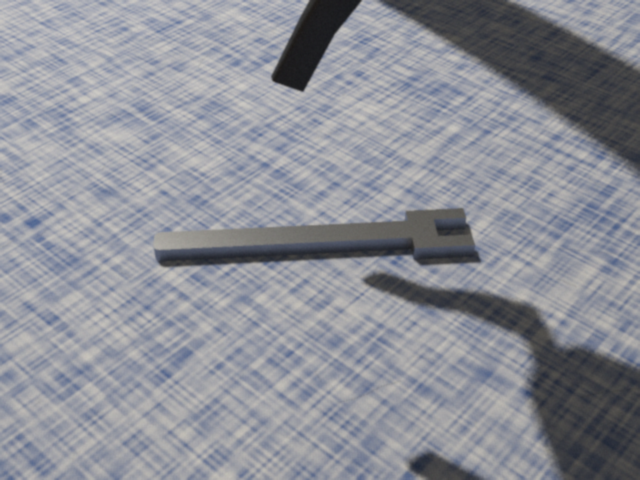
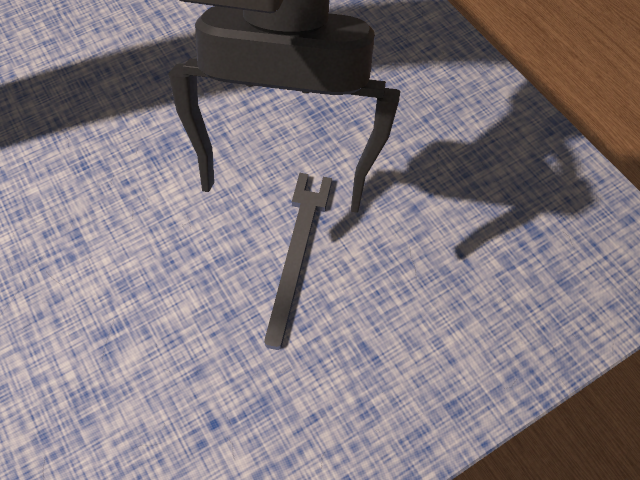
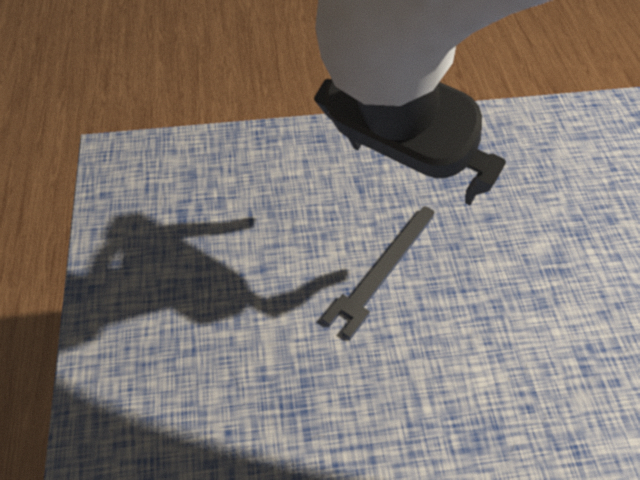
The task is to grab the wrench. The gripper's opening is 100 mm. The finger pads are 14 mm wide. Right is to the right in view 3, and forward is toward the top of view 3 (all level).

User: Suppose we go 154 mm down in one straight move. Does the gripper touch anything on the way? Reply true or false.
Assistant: true
